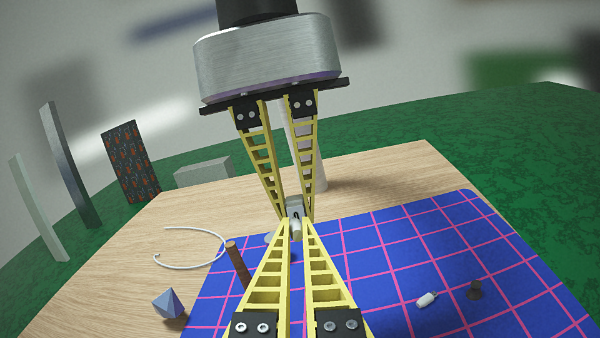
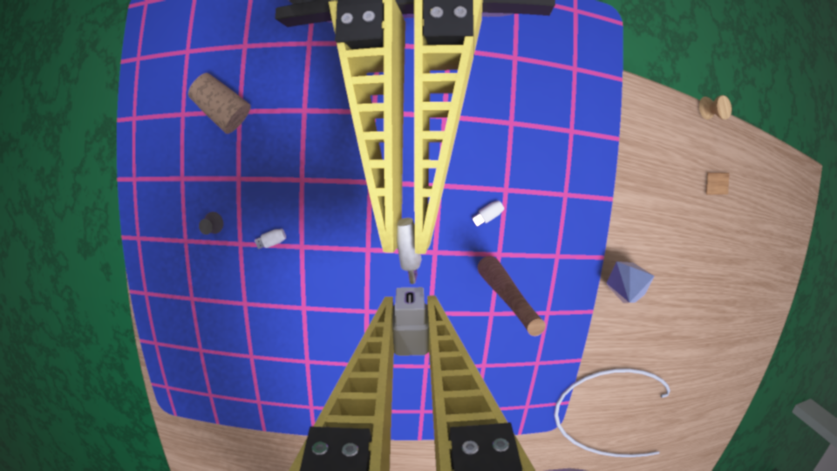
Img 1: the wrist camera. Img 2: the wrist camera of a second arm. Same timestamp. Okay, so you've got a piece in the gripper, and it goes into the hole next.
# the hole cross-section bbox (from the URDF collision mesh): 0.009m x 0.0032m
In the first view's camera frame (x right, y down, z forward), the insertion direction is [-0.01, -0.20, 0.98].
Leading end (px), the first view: (293, 222)
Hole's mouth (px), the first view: (296, 218)
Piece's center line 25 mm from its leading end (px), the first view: (297, 235)
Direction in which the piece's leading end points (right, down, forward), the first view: [-0.11, -0.13, 0.99]
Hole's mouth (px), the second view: (409, 297)
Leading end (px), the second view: (413, 279)
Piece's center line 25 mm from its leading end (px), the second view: (405, 222)
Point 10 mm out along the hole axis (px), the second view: (409, 276)
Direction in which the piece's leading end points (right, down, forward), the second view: [0.12, 0.90, 0.42]
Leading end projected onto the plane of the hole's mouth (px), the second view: (414, 298)
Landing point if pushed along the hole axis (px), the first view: (293, 217)
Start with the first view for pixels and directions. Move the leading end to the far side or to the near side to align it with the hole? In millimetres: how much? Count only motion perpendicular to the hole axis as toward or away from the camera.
0 mm
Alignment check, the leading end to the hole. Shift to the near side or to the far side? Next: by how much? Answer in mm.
0 mm
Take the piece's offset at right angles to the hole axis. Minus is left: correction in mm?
2 mm
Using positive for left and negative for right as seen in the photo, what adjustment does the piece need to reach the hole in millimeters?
-2 mm
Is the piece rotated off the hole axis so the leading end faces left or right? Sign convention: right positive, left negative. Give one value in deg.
-5
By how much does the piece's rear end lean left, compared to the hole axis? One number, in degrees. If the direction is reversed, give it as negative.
-5
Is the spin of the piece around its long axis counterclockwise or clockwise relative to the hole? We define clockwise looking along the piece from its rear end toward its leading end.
Clockwise
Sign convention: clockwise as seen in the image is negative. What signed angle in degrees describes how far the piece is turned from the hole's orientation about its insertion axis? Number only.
-9
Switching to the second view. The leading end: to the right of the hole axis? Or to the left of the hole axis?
Right
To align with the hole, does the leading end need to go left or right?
Left
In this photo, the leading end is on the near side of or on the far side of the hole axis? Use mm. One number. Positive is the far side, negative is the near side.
-1
